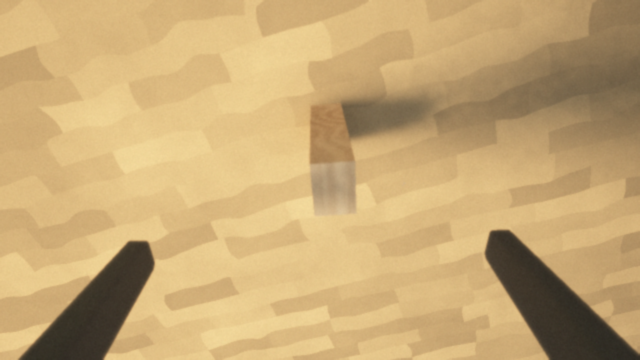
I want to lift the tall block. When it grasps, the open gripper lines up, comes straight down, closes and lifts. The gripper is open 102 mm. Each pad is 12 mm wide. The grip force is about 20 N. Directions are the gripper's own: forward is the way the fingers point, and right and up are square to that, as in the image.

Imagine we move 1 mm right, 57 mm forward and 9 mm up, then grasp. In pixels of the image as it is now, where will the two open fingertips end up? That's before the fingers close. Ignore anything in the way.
(201, 150) and (436, 144)

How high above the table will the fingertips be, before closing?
38 mm

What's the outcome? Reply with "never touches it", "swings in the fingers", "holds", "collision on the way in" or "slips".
holds
